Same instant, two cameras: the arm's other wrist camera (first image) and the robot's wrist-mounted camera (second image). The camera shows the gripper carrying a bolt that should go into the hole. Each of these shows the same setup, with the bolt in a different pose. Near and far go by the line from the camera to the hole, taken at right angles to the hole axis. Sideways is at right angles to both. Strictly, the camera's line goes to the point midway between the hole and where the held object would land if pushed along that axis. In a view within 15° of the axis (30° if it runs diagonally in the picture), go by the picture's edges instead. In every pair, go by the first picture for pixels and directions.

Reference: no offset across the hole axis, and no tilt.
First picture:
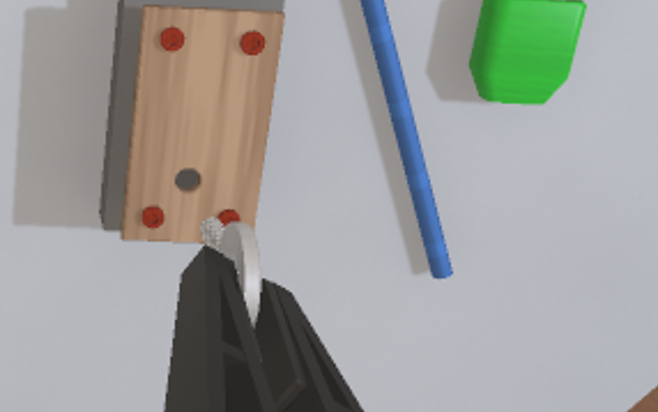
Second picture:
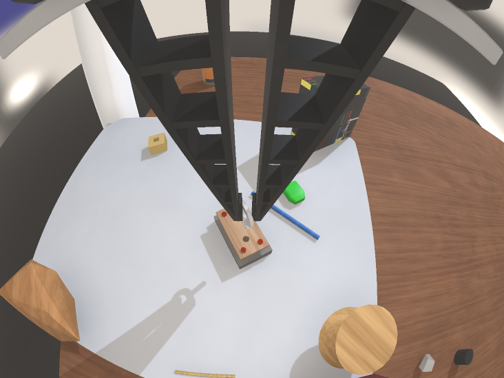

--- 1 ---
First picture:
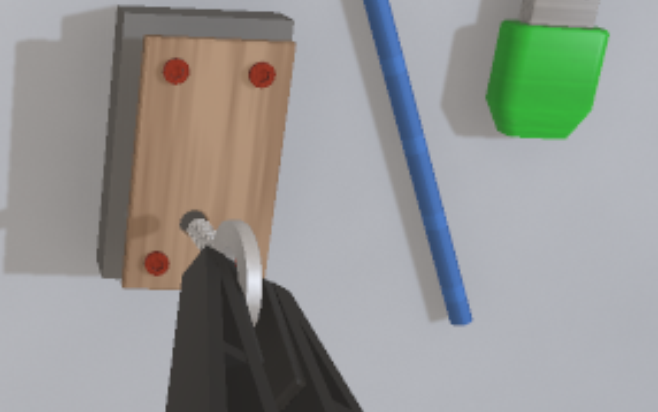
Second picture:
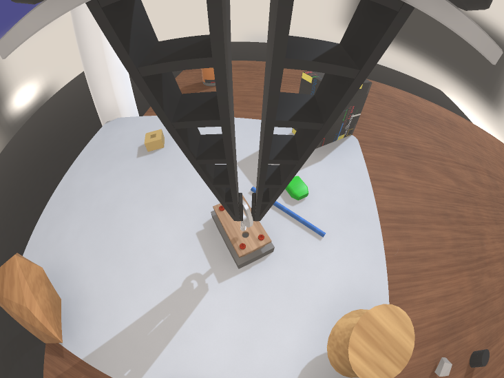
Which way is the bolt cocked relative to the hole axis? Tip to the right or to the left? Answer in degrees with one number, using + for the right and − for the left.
-2

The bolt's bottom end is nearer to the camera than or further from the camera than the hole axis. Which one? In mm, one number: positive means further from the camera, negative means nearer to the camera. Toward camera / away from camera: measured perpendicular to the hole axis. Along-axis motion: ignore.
-1.9

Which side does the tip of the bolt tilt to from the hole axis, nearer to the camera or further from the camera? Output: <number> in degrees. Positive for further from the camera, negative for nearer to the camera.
-3
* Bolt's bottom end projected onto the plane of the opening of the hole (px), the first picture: (190, 215)

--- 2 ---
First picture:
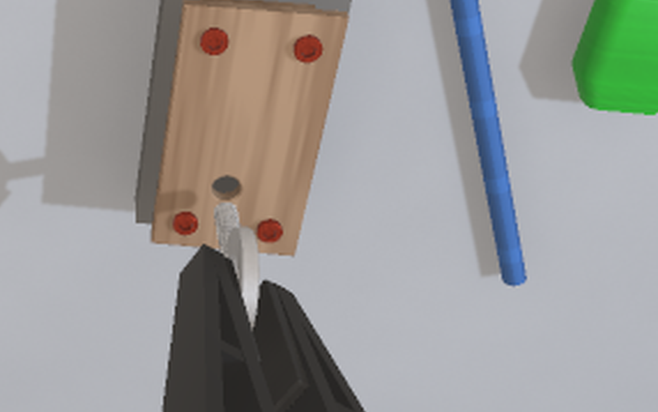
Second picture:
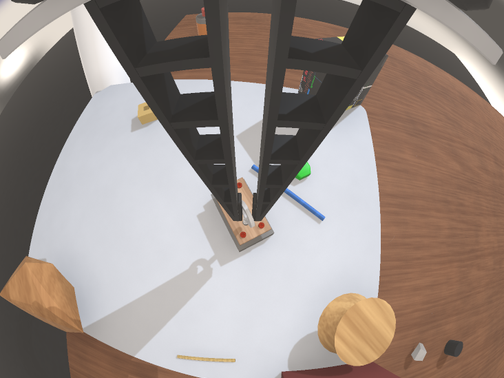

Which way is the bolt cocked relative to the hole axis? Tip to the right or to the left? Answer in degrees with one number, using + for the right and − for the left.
-1

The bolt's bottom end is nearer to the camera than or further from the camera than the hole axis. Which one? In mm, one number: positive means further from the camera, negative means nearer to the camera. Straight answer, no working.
0.9

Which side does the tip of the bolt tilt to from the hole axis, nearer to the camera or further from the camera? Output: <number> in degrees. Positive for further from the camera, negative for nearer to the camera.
-1
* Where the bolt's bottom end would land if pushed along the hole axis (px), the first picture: (222, 193)

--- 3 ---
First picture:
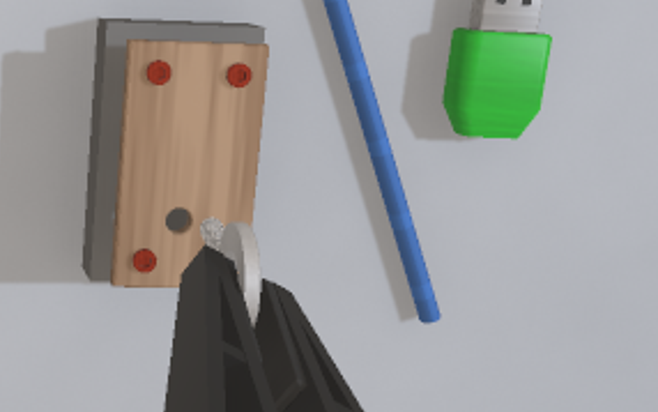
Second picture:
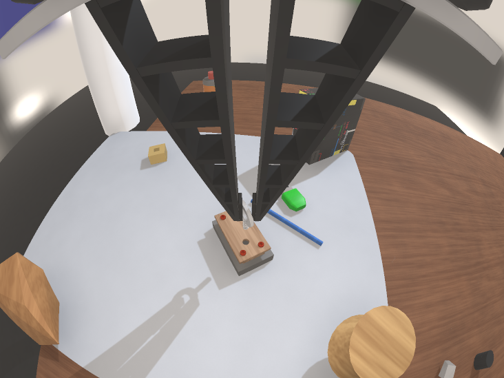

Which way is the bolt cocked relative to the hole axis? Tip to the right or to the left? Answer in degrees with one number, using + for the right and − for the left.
5

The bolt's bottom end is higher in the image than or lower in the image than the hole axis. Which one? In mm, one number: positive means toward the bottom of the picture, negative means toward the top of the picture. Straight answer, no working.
-3.0

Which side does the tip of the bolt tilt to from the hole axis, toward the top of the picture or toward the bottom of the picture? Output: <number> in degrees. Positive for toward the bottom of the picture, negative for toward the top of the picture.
-7
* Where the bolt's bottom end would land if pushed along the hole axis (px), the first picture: (188, 205)

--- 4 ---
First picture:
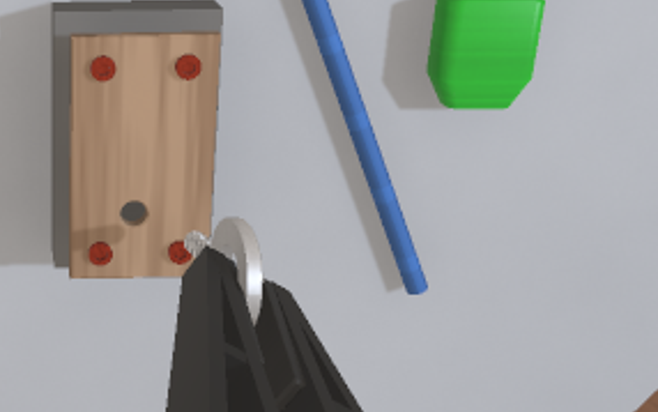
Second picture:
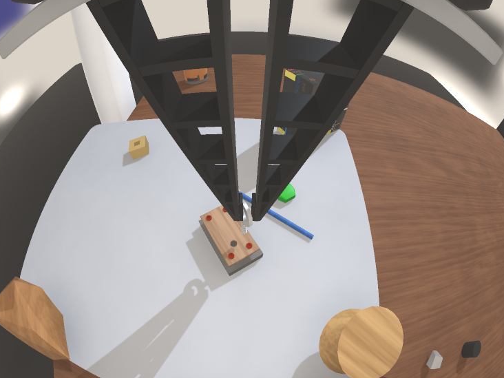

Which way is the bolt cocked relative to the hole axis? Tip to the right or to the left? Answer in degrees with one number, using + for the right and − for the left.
-9

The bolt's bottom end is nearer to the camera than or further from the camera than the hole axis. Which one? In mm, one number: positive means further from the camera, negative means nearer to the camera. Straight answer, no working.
3.6

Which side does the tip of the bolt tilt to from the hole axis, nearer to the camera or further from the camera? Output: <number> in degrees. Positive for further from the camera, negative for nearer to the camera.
6
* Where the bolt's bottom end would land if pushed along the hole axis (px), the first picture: (183, 215)

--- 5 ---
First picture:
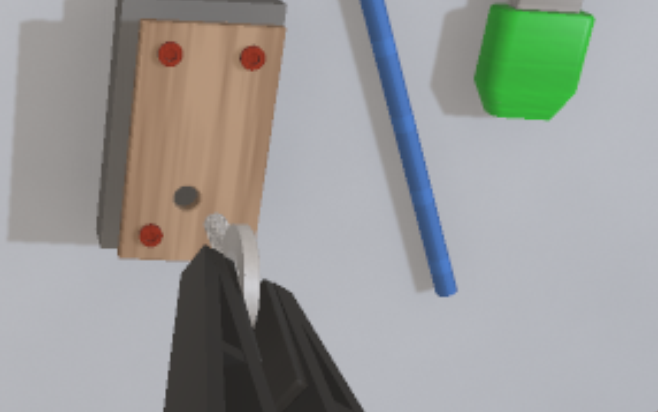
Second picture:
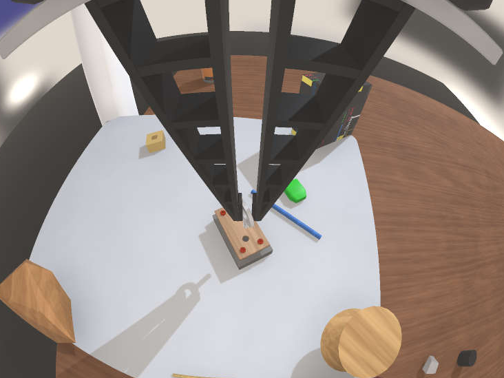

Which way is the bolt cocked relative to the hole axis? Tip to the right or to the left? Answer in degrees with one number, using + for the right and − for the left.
3

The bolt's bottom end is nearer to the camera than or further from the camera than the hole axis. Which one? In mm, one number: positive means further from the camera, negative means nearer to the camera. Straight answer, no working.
-1.3

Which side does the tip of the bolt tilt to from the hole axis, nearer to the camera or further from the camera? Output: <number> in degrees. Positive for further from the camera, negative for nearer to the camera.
-2
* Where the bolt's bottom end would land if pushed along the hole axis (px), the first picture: (197, 187)
